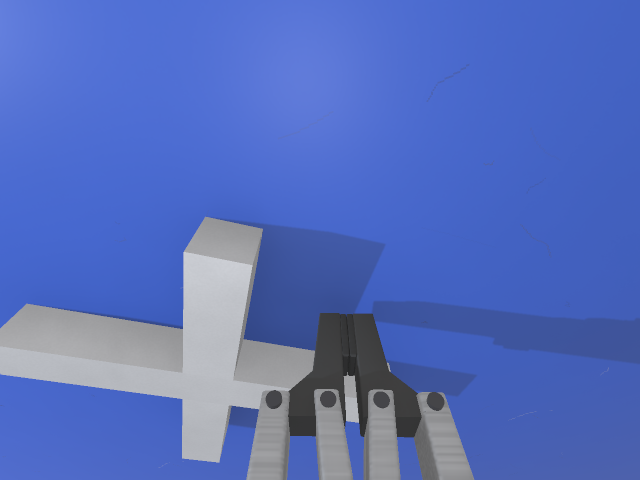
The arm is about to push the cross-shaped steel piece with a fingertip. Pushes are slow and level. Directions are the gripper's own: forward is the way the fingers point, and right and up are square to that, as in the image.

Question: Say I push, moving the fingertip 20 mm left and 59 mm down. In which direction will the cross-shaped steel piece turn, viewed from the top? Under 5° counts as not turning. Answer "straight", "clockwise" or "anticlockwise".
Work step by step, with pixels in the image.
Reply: The push goes from (345, 323) to (297, 405).
In the image, it goes mostly down.
The center of mass is at (213, 368).
The push's line passes right of the center of mass.
Pushing down, right of the center of mass, turns it clockwise.
Answer: clockwise

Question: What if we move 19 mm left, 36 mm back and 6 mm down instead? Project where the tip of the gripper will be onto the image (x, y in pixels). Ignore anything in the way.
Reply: (286, 433)

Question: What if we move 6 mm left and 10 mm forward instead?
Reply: (329, 304)
